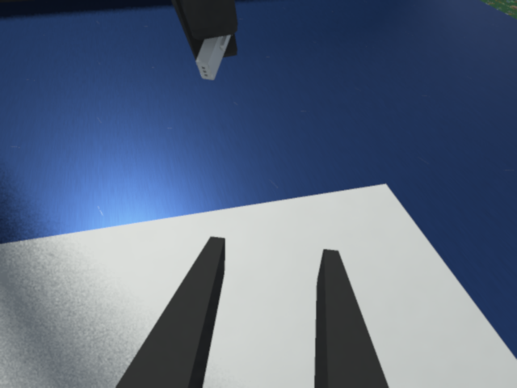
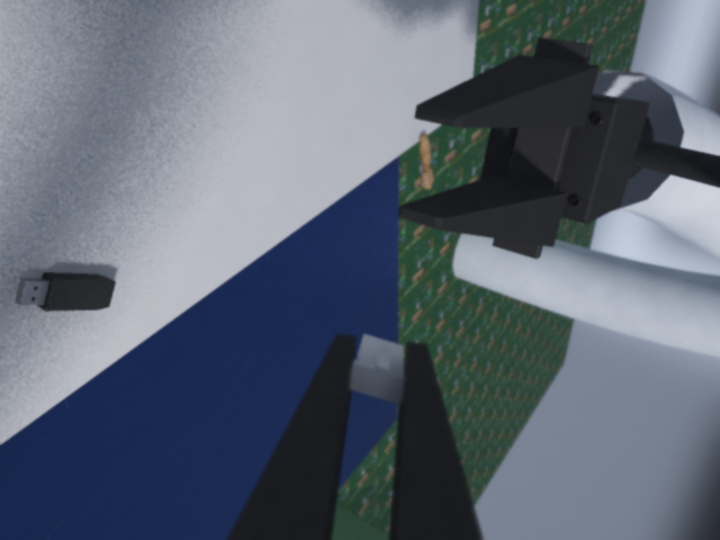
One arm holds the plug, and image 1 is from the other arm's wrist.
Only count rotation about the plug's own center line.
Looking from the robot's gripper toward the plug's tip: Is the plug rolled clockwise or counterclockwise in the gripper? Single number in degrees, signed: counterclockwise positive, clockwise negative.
-11
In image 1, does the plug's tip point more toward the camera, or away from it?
Toward
